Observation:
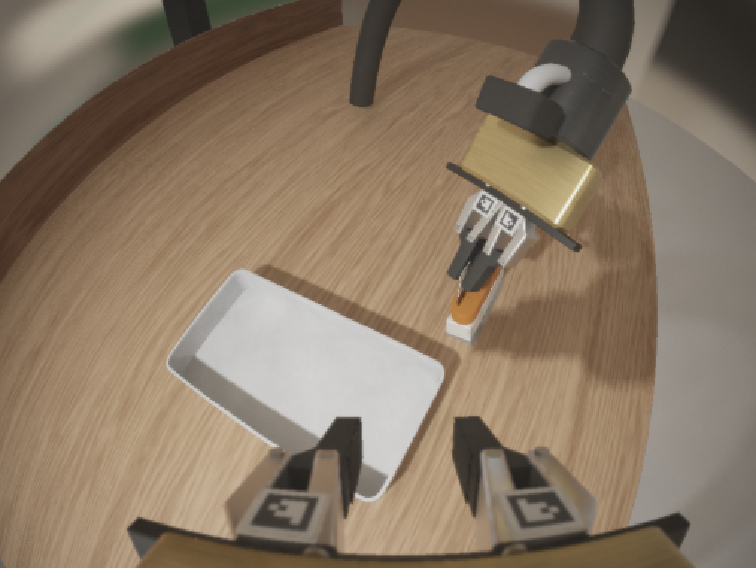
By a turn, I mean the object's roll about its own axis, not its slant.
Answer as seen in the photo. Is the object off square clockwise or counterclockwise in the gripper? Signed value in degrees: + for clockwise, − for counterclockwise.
-21.2

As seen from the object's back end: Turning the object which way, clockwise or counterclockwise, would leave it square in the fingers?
Clockwise

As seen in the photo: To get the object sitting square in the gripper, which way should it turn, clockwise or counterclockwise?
Clockwise
